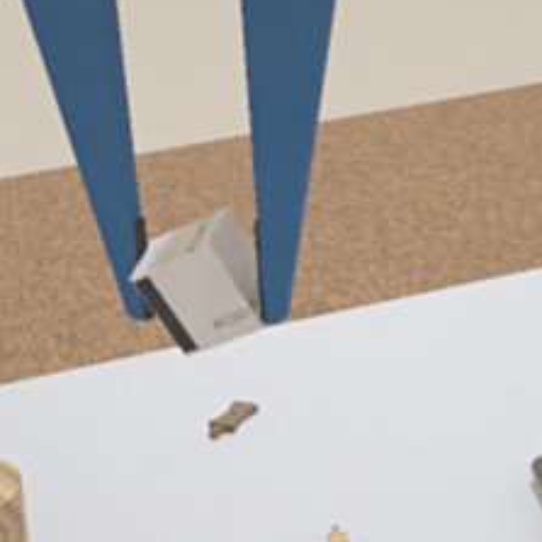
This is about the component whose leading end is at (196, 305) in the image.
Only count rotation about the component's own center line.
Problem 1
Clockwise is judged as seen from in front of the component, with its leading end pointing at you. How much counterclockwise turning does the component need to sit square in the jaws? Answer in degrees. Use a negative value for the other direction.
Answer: -21
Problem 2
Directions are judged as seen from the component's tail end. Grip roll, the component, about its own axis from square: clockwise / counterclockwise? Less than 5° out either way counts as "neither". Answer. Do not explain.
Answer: Clockwise
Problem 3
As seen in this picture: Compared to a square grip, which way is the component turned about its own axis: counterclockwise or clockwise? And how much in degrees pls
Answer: Counterclockwise, 21°
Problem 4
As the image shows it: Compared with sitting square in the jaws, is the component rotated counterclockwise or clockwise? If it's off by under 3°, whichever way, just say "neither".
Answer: Counterclockwise
